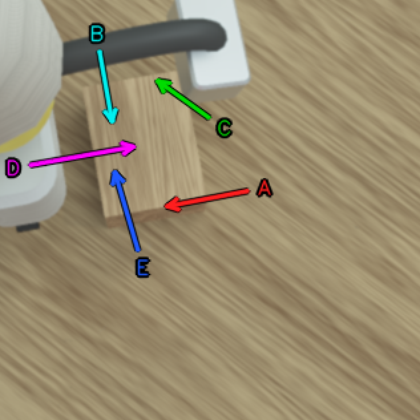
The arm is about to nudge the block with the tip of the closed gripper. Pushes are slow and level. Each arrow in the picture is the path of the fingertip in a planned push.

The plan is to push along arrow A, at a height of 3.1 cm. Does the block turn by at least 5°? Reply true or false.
true
